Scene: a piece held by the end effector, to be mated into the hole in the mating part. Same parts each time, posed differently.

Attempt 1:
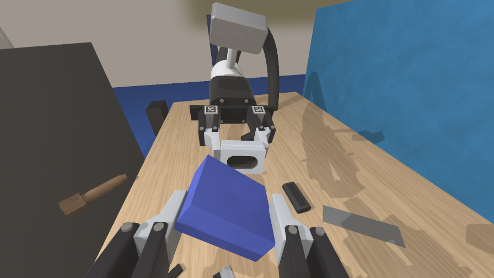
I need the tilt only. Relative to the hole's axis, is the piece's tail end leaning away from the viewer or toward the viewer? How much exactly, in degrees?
1 degree toward
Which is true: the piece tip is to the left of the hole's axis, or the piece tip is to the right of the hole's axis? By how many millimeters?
11.6 mm left
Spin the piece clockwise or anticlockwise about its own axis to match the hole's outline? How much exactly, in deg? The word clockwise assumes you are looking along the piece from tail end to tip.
30 degrees anticlockwise
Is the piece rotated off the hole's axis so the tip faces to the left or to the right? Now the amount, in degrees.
3 degrees right
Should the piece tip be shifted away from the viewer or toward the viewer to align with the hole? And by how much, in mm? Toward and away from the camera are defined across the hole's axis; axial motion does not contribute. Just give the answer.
2.0 mm away
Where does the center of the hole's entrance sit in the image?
(242, 162)
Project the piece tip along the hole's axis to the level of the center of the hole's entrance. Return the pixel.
(231, 162)

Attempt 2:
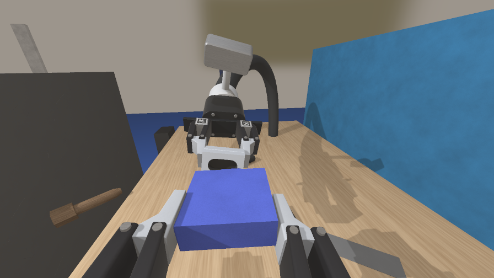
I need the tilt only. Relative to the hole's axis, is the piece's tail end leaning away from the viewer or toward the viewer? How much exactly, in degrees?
10 degrees away
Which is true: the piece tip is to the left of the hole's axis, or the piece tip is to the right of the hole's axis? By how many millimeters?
9.6 mm right
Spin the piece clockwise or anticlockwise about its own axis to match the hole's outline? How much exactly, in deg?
9 degrees clockwise
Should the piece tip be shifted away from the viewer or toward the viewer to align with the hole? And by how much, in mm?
6.9 mm away
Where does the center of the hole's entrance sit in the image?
(222, 166)
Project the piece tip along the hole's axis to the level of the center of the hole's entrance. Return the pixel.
(232, 161)

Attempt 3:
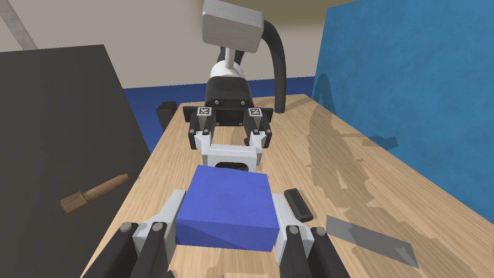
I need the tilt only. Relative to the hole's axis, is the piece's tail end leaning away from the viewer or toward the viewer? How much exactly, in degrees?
0 degrees
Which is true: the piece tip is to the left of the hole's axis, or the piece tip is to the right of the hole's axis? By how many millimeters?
0.0 mm
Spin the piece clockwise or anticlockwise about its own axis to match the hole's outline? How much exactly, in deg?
6 degrees anticlockwise
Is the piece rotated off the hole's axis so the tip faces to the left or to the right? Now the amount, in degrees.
0 degrees
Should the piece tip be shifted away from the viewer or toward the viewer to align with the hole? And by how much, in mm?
0.0 mm
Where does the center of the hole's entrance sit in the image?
(231, 169)
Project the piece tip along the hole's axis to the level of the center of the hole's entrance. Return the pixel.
(231, 169)

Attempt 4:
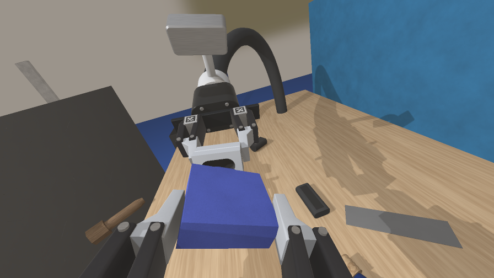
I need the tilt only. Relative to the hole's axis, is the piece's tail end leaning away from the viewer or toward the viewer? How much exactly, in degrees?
4 degrees away
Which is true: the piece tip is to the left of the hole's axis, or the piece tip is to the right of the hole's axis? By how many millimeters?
6.0 mm right
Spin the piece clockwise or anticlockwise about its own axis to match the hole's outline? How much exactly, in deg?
25 degrees anticlockwise
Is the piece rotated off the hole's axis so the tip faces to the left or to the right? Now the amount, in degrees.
10 degrees left
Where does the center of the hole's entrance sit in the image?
(218, 167)
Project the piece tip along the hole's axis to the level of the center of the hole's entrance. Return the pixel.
(224, 167)

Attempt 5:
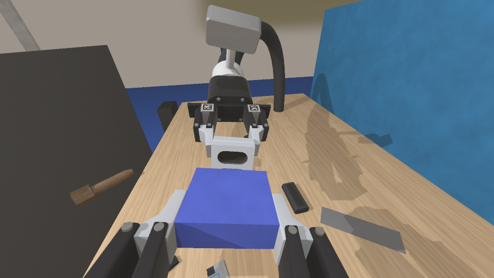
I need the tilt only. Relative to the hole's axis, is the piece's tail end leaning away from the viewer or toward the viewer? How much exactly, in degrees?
0 degrees
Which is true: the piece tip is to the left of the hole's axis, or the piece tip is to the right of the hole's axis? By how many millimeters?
0.0 mm
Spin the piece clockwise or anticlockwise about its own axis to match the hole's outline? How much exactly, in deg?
0 degrees
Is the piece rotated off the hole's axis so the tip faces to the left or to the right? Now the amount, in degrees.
0 degrees
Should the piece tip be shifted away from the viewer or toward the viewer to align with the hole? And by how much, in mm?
0.0 mm
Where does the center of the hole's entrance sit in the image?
(232, 157)
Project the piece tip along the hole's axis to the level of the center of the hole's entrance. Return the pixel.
(232, 157)
